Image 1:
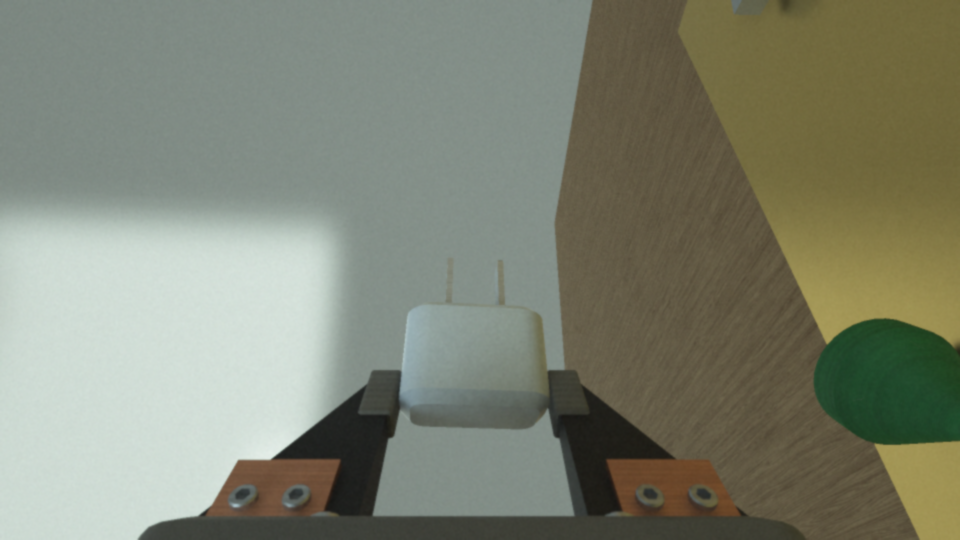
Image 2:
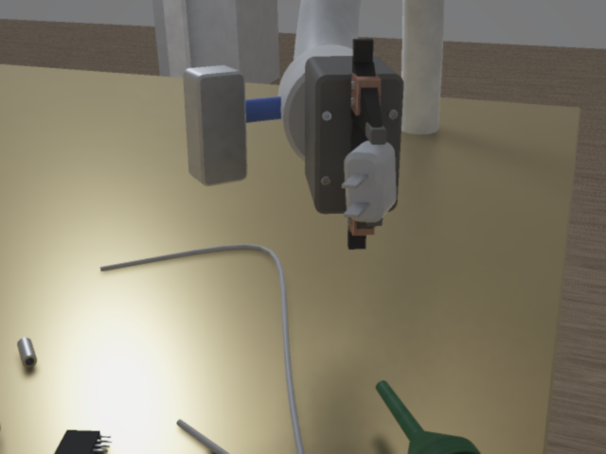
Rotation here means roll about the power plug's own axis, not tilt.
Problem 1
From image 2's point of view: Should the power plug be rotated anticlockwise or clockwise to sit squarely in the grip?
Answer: clockwise

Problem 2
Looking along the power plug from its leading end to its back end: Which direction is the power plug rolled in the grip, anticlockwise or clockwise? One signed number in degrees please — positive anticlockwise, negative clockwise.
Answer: 5

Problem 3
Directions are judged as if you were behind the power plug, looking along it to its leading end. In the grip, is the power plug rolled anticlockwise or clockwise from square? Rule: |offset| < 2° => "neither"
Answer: clockwise
